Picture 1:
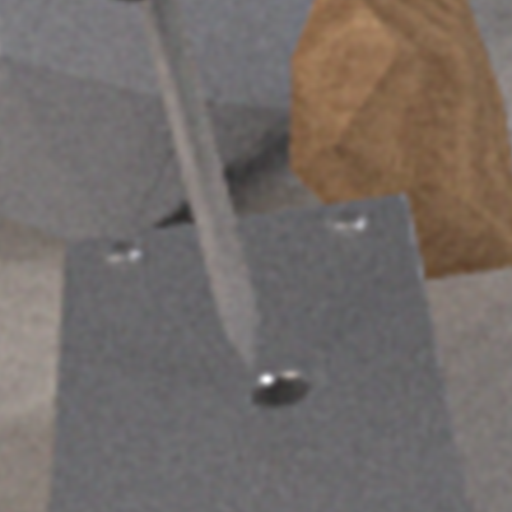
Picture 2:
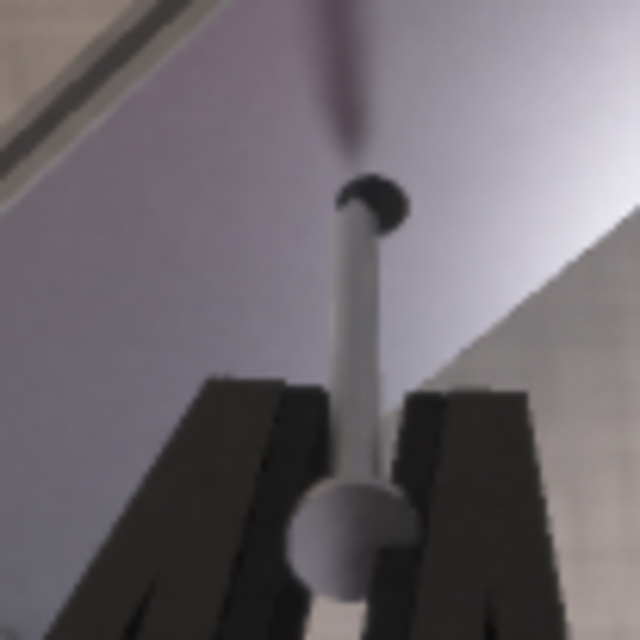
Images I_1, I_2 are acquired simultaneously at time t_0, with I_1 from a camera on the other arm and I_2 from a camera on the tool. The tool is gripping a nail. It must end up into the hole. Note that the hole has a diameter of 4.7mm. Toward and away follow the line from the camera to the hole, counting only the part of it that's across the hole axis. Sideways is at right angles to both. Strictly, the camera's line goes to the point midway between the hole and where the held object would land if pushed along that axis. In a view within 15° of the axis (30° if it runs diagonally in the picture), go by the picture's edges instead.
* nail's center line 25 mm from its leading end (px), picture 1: (173, 60)
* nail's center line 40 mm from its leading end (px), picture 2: (354, 473)
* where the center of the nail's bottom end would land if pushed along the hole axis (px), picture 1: (258, 390)
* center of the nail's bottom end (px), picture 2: (355, 201)
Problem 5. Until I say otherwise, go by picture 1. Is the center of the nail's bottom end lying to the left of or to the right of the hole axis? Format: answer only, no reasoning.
left
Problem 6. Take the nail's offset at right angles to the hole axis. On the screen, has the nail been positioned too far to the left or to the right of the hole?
It has been positioned too far to the left.
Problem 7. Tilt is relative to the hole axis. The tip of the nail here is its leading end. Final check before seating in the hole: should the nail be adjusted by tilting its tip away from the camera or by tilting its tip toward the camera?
It should be adjusted by tilting its tip 13° away from the camera.
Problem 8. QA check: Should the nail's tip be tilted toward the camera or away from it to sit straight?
The tip should be tilted 13° away from the camera.
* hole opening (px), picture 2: (372, 206)
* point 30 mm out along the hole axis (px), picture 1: (202, 41)
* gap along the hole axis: 2 mm
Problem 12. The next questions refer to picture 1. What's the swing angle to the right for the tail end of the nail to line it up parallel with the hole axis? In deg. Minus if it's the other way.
+1
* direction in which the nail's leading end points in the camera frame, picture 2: [-0.12, -0.26, 0.96]
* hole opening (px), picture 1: (280, 390)
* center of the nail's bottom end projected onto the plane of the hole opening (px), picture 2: (358, 186)
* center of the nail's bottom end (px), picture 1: (253, 370)
